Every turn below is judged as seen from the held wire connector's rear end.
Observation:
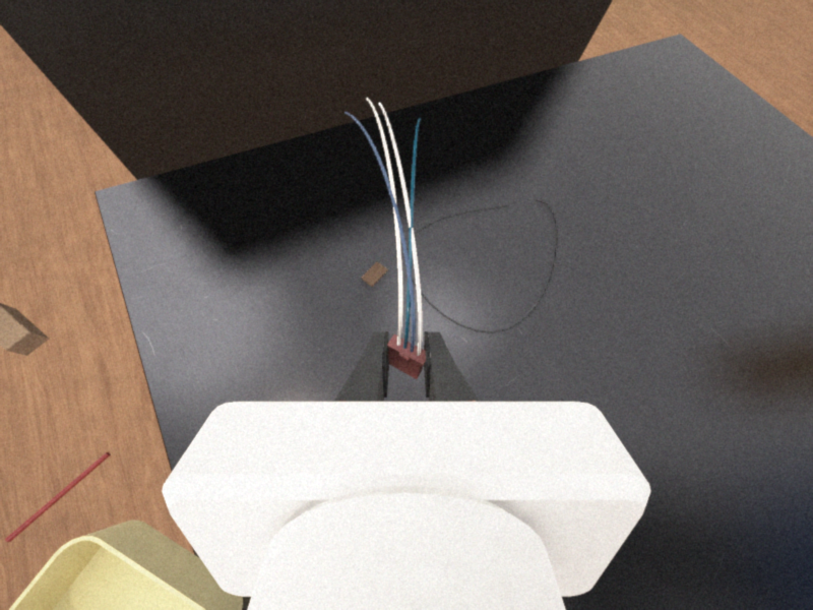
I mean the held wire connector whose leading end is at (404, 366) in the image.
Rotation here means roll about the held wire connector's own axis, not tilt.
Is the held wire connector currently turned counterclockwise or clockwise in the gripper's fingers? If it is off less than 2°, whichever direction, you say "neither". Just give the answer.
clockwise
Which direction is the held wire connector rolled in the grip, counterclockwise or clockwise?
clockwise
